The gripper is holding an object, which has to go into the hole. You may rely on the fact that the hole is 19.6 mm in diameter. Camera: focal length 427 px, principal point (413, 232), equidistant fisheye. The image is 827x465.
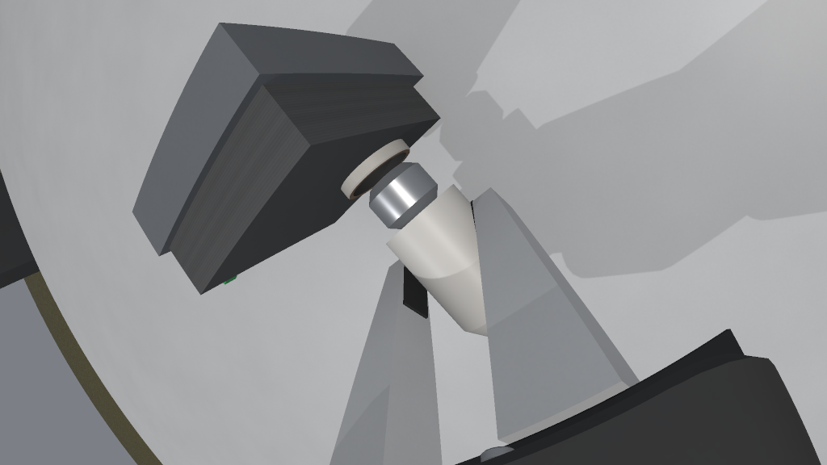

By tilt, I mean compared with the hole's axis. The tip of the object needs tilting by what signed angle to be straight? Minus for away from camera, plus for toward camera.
-2°
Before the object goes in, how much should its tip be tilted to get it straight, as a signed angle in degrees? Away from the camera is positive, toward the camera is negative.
+2°
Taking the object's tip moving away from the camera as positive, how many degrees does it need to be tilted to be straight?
2°
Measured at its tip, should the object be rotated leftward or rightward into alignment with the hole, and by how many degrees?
Rightward, 2°
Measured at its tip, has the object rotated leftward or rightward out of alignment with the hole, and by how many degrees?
Leftward, 2°
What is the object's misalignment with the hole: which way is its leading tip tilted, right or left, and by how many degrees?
Left, 2 degrees
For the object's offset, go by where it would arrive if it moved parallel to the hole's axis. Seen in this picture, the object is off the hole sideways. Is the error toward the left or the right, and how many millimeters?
Toward the right, 1.0 mm
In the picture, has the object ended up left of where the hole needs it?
No
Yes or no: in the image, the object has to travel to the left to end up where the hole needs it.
Yes
